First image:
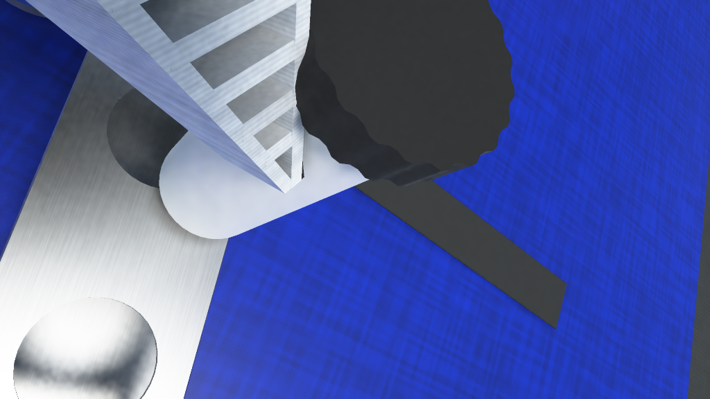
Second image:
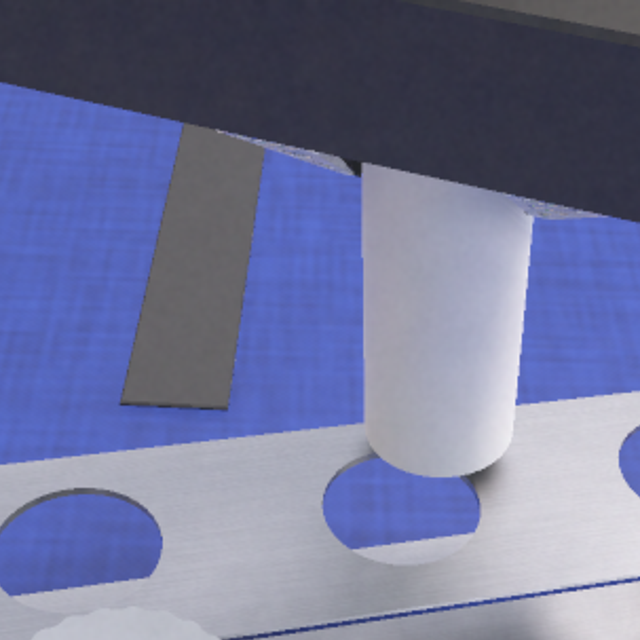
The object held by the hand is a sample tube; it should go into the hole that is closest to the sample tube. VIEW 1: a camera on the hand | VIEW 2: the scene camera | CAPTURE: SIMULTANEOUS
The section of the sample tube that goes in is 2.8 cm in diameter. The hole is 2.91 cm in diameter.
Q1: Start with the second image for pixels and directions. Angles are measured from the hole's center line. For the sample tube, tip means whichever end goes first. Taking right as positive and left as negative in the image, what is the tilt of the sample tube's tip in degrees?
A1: 2.7°
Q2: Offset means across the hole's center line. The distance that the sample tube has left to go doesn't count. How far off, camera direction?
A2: 16.8 mm too far from the camera.
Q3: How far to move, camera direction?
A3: 16.8 mm toward the camera.
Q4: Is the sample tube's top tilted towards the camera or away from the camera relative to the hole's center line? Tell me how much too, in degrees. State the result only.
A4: away, 0.8 degrees
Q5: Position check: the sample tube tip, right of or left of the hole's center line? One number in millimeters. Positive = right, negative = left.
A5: +5.4
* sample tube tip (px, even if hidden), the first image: x=214, y=186
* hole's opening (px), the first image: x=168, y=135
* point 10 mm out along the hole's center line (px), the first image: x=176, y=123
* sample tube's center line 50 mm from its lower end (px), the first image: x=303, y=123
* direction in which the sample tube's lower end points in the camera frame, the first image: [-0.55, 0.21, 0.81]
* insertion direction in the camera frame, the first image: [-0.52, 0.18, 0.84]
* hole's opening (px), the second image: x=401, y=505
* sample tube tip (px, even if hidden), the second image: x=438, y=429
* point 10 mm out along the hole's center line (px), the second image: x=405, y=466
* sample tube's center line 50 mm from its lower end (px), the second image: x=448, y=201
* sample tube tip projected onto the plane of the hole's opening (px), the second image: x=436, y=445
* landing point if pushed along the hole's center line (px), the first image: x=209, y=189
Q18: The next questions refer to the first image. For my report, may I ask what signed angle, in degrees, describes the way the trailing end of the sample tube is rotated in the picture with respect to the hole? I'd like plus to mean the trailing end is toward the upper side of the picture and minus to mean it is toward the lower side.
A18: +2.0°
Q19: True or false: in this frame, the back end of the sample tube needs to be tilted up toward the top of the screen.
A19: False
